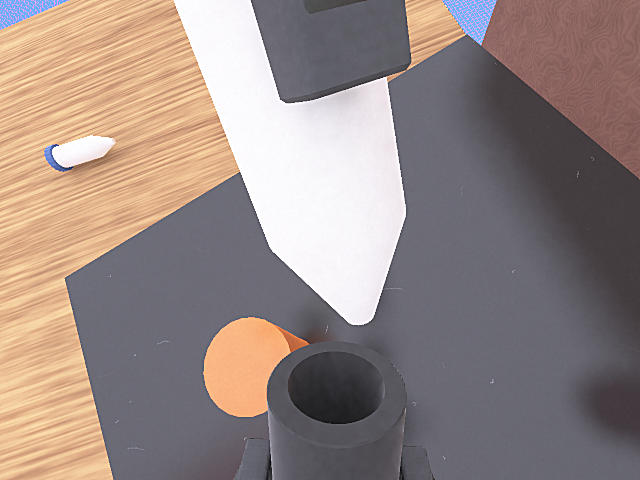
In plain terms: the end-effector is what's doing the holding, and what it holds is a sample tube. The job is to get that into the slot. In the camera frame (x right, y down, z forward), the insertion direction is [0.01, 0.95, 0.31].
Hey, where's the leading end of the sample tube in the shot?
[359, 314]
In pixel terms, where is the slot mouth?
[336, 382]
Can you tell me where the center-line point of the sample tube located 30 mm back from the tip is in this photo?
[319, 163]
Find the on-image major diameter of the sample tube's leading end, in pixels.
29 px
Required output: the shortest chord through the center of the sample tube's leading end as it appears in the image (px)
20 px
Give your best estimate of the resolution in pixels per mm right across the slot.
4.1
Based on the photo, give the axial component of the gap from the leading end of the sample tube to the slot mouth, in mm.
24.7 mm
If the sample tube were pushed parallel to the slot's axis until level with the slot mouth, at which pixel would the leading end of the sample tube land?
[355, 414]
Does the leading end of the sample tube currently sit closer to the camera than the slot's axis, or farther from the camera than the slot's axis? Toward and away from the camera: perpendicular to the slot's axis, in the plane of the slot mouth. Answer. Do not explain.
Closer
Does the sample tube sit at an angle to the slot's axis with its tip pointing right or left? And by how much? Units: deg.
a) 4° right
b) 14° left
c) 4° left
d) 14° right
d
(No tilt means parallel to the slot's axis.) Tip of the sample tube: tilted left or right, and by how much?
Right by 14°
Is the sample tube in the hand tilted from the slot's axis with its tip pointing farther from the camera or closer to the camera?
Farther
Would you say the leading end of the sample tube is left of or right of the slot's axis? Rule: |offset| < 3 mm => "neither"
Right
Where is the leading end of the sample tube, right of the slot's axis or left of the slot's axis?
Right
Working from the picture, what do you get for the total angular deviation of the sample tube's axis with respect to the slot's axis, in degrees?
18°
